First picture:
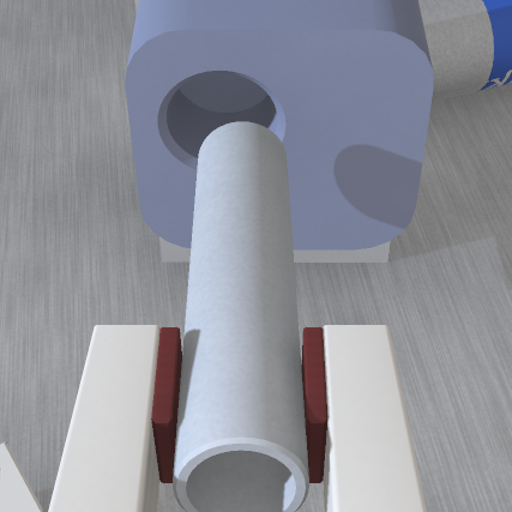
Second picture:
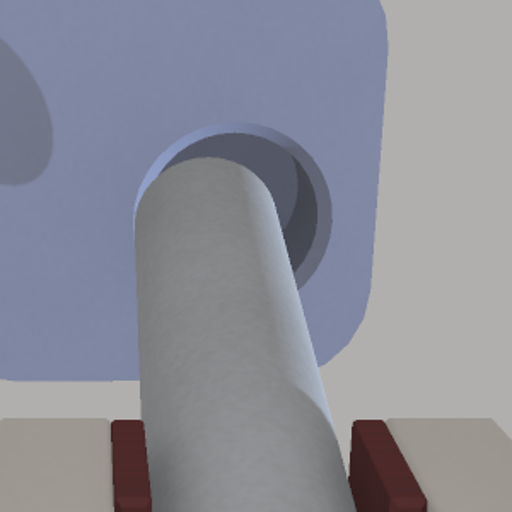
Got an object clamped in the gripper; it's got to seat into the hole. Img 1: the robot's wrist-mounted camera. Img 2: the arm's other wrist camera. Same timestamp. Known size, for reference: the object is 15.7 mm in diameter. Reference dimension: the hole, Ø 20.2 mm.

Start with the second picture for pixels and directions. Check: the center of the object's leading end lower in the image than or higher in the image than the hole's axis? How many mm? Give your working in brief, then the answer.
Tip at (205, 224), hole at (232, 222)
Gap along the axis ≈ 8.3 mm
Pushed straight in, it lands at (199, 207)
Its miss has a component of 14.4 px up in the image
Scale that way ≈ 8.46 px/mm
Offset = 14.4 / 8.46 = 1.7 mm
=> 1.7 mm higher
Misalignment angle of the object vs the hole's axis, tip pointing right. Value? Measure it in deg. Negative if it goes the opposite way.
+1
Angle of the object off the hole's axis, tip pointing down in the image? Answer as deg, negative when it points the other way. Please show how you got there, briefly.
Tip at (205, 224)
50 mm back along its center line: (242, 474)
If it were straight, that would be at (259, 382)
The difference has a component of 95.5 px down in the image
At about 11.97 px/mm, that's 95.5 / 11.97 = 8.0 mm
Its rear end leans asin(8.0 / 50) = 9° that way, so its tip points up in the image
=> -9
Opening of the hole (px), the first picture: (221, 125)
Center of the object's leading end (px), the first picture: (242, 161)
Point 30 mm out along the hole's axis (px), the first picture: (215, 238)
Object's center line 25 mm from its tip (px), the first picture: (242, 241)
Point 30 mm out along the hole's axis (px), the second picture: (264, 296)
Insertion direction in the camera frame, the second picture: [0.00, -0.35, 0.94]
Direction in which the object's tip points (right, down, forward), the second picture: [0.02, -0.49, 0.87]
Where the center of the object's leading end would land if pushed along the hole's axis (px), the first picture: (243, 132)
